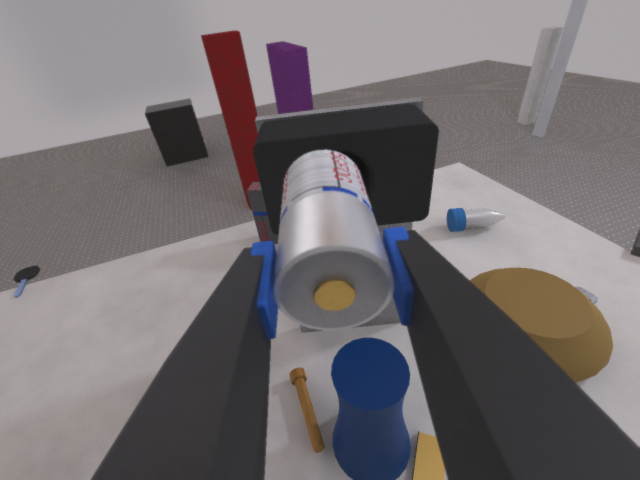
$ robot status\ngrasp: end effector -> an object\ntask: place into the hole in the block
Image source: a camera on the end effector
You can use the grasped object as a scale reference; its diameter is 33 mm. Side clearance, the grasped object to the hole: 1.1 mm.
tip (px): (323, 187)
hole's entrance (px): (336, 185)
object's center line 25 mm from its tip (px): (326, 219)
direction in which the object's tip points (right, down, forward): [-0.04, -0.60, 0.80]
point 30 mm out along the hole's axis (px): (342, 217)
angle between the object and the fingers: 0°
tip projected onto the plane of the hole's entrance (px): (320, 161)
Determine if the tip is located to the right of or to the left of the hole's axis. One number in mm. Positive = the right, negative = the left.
-6
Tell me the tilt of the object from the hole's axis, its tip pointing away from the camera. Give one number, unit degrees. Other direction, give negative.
0
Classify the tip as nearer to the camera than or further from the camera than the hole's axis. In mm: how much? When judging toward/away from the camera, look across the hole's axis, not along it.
14 mm nearer
